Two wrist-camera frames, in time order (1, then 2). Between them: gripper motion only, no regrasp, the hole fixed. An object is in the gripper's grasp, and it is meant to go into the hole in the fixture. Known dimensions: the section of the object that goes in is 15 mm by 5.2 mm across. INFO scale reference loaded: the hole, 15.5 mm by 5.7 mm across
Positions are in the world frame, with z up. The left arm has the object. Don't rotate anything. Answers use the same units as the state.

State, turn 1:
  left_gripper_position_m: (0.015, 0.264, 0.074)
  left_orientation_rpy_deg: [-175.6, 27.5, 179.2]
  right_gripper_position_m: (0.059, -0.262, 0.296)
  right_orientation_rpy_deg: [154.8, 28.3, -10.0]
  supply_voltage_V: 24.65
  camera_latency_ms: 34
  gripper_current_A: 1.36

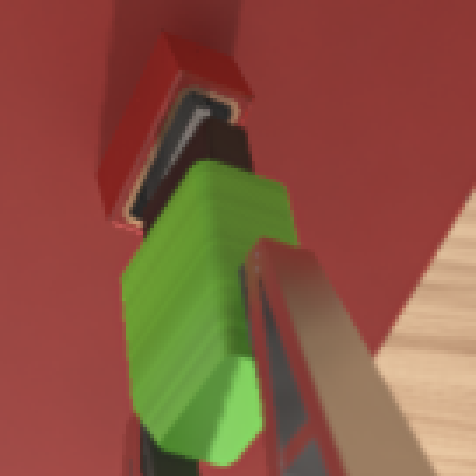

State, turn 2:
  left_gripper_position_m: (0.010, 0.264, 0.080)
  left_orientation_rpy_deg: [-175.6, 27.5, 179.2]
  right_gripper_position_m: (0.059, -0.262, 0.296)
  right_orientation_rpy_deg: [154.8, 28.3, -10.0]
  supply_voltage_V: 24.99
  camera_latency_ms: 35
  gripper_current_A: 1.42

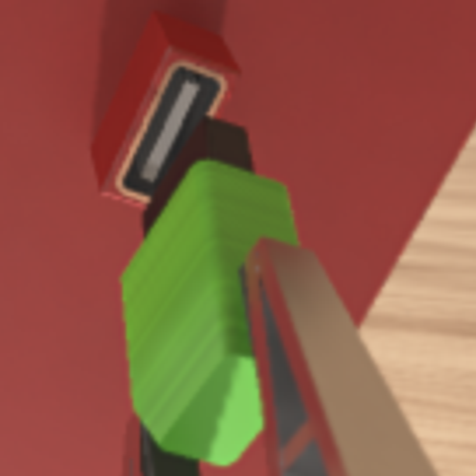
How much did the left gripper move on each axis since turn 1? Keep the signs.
(-0.005, 0.000, 0.006)
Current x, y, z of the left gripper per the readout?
(0.010, 0.264, 0.080)
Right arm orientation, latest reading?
[154.8, 28.3, -10.0]
